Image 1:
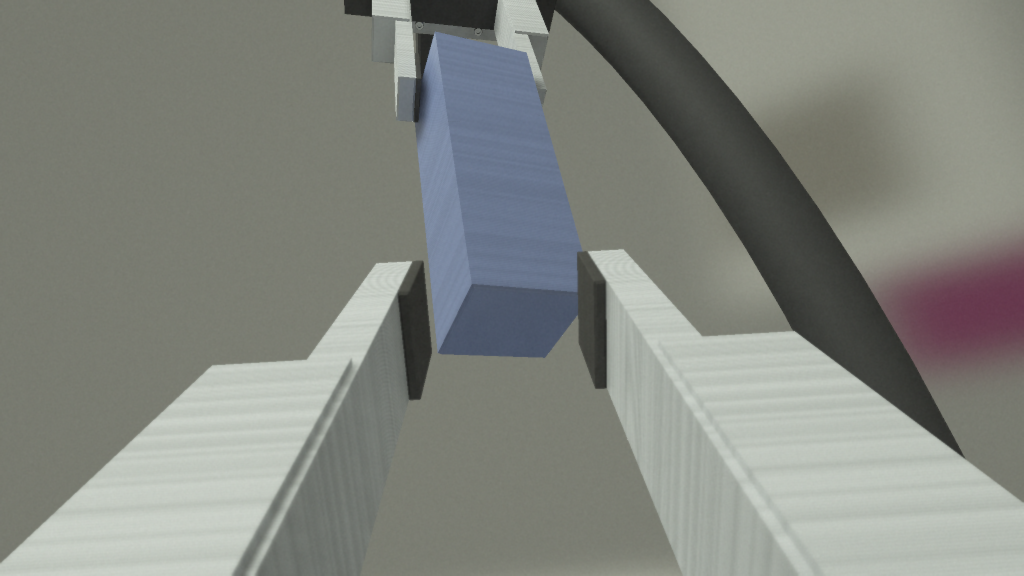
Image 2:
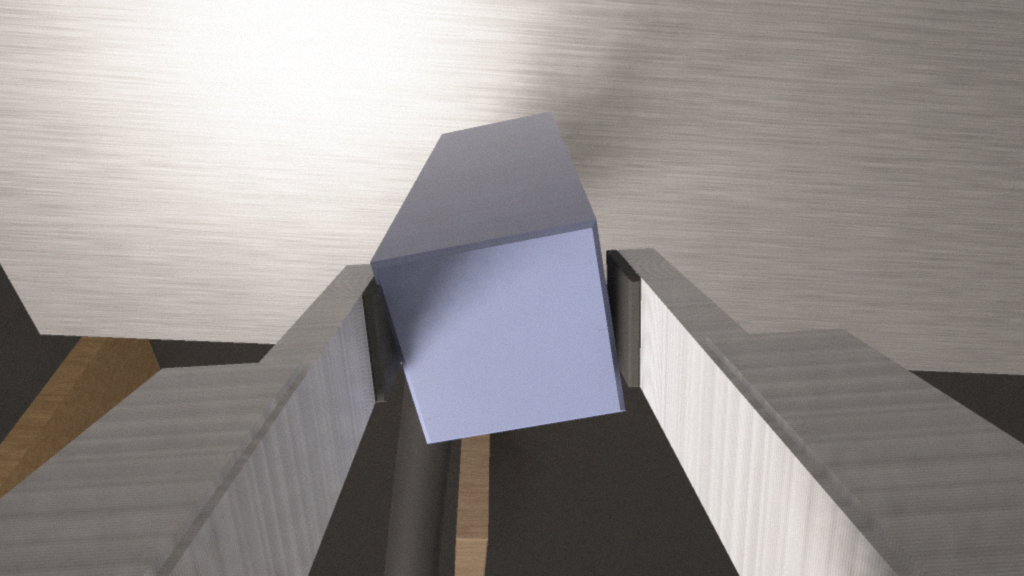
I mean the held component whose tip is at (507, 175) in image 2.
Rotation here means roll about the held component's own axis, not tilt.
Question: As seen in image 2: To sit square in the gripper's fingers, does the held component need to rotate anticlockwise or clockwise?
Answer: clockwise
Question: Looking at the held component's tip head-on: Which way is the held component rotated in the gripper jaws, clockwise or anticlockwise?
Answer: clockwise
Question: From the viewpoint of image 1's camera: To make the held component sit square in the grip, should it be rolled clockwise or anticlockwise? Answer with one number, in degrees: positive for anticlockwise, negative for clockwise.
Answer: 9
